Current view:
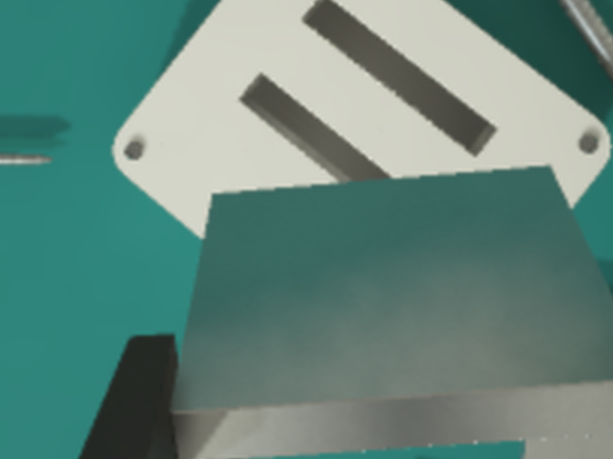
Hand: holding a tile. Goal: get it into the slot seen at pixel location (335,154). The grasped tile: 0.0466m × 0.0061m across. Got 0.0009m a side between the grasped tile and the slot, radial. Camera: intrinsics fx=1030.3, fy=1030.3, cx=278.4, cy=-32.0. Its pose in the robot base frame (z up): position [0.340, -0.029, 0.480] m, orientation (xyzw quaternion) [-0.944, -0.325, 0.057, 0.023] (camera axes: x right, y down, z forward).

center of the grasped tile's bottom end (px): (381, 198)
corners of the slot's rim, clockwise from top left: (260, 71), (434, 210), (411, 239), (238, 99)
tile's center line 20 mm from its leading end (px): (391, 280)
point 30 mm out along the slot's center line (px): (328, 169)
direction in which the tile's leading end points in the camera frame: [0.03, -0.28, 0.96]
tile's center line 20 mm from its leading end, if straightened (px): (382, 221)
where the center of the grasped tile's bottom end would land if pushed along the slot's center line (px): (379, 145)
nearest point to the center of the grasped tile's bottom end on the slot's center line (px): (311, 212)

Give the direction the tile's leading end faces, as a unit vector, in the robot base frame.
[-0.26, 0.25, -0.93]

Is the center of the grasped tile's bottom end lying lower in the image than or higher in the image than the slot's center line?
higher

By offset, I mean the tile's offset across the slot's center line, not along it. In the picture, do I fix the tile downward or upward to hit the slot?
Fix it downward in the picture.

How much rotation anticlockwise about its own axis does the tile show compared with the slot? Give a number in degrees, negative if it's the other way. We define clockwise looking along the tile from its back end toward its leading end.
43

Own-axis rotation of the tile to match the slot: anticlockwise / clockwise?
clockwise

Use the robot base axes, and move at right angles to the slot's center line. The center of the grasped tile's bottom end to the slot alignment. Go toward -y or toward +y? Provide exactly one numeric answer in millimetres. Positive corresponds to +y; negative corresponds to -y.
-7.6

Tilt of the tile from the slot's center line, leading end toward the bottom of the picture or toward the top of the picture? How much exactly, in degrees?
21 degrees up

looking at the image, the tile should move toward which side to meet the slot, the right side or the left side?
the left side

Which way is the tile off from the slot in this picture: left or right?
right

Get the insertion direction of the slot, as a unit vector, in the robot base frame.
[0.00, 0.00, -1.00]
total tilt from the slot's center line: 21 degrees
